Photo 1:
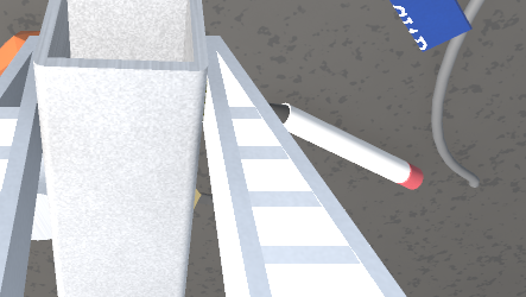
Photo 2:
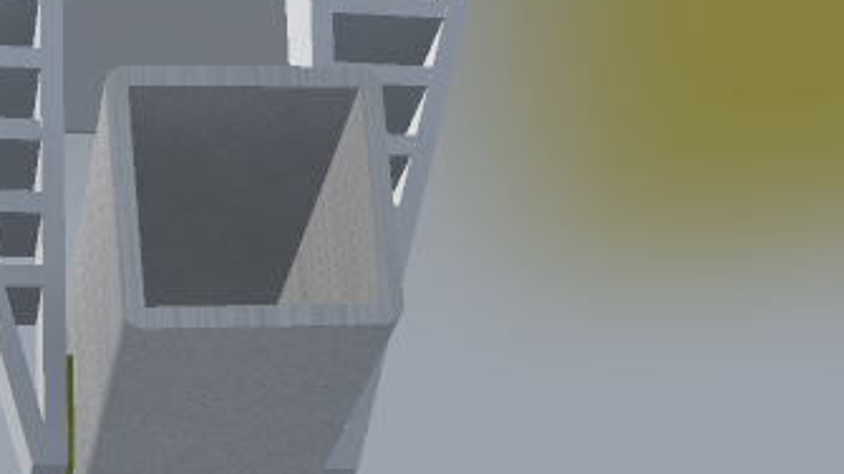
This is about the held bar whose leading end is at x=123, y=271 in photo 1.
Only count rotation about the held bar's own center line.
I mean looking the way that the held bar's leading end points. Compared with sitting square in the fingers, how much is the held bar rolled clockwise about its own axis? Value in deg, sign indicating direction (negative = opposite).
+3
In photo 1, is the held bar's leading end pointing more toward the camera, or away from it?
Away
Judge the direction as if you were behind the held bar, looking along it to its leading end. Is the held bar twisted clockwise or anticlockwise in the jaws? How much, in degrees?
Clockwise, 3°
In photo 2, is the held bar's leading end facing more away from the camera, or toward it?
Toward
